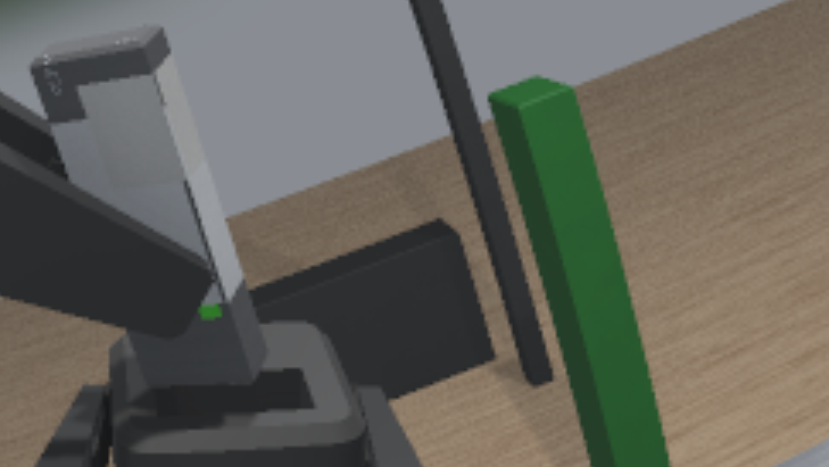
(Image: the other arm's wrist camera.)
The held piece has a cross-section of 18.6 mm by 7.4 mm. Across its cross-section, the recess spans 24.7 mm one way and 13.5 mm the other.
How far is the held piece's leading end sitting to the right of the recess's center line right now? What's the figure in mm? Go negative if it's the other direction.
-3.7
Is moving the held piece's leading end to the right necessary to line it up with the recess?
yes
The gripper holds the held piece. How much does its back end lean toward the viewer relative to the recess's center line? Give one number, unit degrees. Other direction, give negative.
4.1
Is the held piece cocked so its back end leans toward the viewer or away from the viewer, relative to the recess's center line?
toward
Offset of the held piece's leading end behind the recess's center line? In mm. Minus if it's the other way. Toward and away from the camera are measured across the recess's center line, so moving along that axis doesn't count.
-0.8
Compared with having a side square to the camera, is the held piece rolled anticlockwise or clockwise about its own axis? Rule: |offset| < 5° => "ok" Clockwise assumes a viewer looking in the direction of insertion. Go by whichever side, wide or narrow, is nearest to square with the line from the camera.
clockwise
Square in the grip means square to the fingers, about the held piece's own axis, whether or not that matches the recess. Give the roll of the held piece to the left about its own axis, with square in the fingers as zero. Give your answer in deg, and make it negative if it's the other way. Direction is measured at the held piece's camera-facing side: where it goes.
26.7
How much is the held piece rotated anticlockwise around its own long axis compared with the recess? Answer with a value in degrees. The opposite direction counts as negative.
-26.7
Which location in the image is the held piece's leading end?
(208, 374)
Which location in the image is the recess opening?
(232, 392)
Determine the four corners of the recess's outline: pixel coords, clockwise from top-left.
(151, 375), (301, 367), (316, 408), (157, 417)
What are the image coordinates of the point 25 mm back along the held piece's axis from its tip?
(161, 238)
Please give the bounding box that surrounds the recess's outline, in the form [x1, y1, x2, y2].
[151, 367, 316, 417]
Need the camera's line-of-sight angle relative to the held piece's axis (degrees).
58.8
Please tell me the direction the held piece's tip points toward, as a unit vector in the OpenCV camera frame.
[0.30, 0.91, 0.29]
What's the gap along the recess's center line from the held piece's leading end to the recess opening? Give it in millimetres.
3.7 mm
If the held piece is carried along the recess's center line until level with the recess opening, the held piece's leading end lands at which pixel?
(208, 394)
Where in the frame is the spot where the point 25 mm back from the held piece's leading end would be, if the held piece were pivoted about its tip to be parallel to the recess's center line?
(209, 228)
